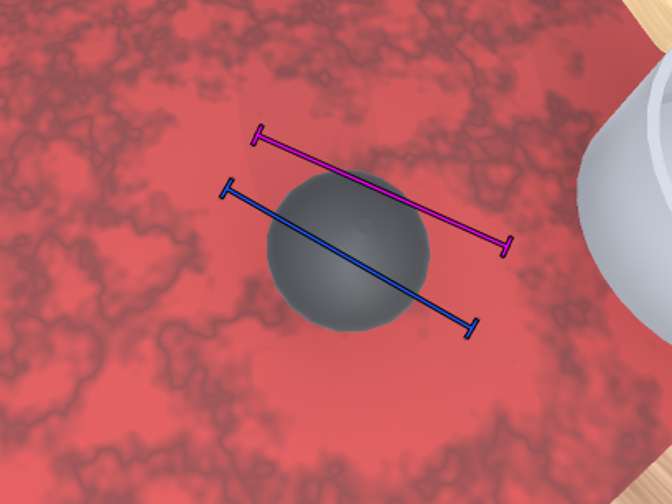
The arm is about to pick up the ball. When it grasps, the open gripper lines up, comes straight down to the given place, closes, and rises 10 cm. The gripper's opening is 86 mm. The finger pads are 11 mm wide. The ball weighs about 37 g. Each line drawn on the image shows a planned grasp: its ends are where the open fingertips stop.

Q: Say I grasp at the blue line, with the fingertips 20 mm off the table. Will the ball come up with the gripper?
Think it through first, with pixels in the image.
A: Open fingertips: (226, 188) and (471, 328)
Way in: clear.
The fingers overlap it by 29 mm from their tips.
Width at the pads: 48 mm
Once gripped, the pads press on it head-on.
Weight: about 37 g
Center of mass: (346, 249), 1 mm horizontally from the middle of where it's gripped
The pads can hold that.
Answer: Yes
